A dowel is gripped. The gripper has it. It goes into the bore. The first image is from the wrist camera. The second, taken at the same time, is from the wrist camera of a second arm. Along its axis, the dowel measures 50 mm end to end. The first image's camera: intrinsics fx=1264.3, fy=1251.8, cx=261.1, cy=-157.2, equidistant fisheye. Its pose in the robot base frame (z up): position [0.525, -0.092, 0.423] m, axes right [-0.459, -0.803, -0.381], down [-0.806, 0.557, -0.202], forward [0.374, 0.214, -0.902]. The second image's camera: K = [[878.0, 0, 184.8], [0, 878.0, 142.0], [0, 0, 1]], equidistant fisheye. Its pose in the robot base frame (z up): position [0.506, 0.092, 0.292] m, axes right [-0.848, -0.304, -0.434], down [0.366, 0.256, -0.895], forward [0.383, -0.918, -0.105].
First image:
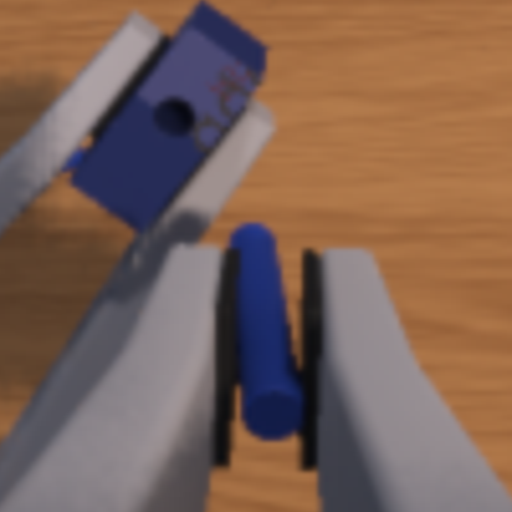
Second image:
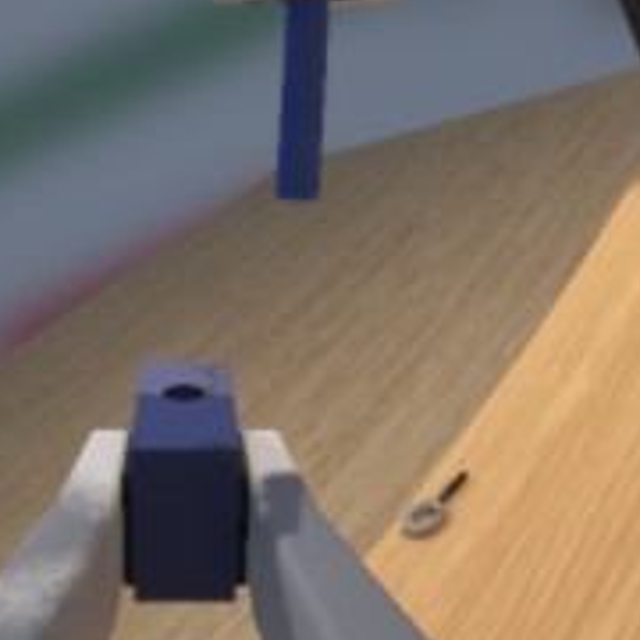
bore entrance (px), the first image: (174, 117)
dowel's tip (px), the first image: (252, 243)
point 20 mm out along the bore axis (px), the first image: (160, 155)
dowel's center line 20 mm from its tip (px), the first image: (259, 300)
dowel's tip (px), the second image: (296, 198)
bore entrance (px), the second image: (184, 392)
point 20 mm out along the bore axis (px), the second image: (183, 264)
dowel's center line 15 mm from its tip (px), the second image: (303, 94)
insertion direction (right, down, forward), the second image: [0.00, 0.99, 0.10]
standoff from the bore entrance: 29.5 mm
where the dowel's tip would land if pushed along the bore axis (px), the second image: (291, 390)
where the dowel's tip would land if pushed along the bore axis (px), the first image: (259, 176)

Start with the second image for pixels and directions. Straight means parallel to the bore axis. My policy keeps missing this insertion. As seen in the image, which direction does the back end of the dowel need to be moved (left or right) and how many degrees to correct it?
Left, 3 degrees

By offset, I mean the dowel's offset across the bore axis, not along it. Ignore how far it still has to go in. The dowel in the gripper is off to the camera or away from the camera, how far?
Away from the camera, 1.4 mm.

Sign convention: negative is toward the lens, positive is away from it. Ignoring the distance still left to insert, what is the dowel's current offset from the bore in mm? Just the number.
1.4

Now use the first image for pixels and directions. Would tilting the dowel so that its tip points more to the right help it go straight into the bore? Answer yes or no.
yes

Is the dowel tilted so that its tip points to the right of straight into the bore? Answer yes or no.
no
